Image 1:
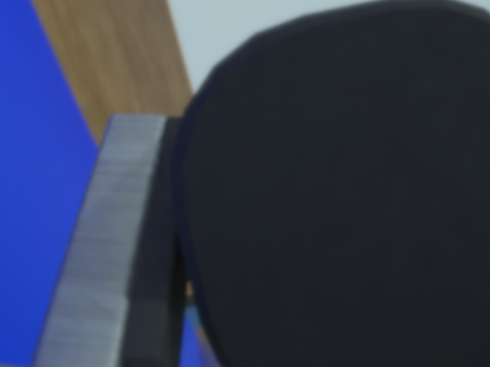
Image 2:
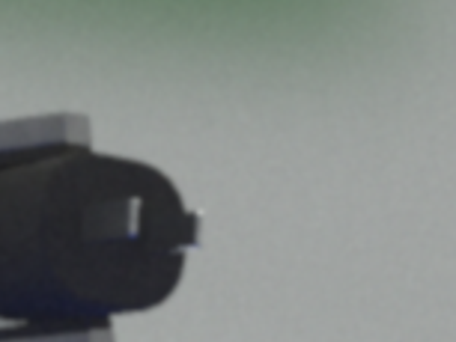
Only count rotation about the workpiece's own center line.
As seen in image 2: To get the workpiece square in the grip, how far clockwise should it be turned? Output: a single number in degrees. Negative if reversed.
-11

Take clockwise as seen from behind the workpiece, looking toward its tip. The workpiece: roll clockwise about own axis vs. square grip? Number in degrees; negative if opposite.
-11

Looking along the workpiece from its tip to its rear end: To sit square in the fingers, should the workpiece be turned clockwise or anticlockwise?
Anticlockwise
